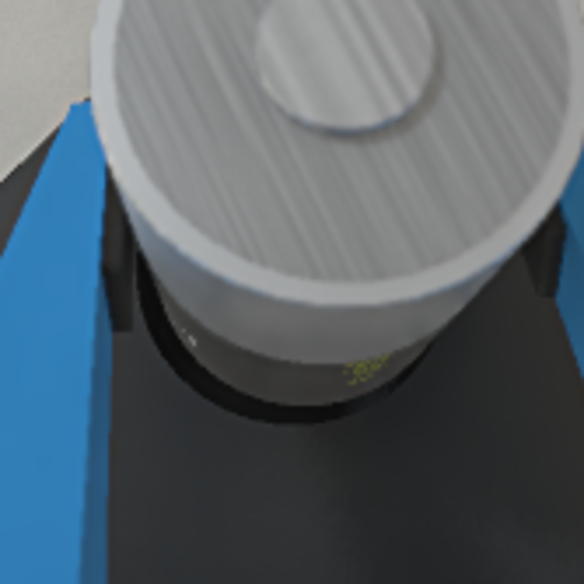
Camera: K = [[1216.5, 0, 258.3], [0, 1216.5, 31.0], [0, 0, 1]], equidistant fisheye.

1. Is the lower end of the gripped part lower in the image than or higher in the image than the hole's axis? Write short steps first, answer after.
Lower end at (305, 259), hole at (294, 268)
Gap along the axis ≈ 1.2 mm
Pushed straight in, it lands at (304, 261)
Its miss has a component of 6.3 px up in the image
Scale that way ≈ 8.65 px/mm
Offset = 6.3 / 8.65 = 0.7 mm
Answer: Higher
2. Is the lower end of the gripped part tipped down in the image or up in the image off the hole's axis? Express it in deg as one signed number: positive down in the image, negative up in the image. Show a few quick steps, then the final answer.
Lower end at (305, 259)
50 mm back along its center line: (333, 110)
If it were straight, that would be at (333, 110)
The difference has a component of 0.0 px down in the image
At about 12.99 px/mm, that's 0.0 / 12.99 = 0.0 mm
Its top leans asin(0.0 / 50) = 0° that way
Answer: 0
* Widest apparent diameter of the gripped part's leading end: 293 px
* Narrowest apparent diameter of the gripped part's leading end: 283 px
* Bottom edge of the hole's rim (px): (295, 425)
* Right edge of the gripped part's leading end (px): (451, 257)
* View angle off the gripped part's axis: 13°
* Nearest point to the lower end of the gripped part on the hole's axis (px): (294, 266)
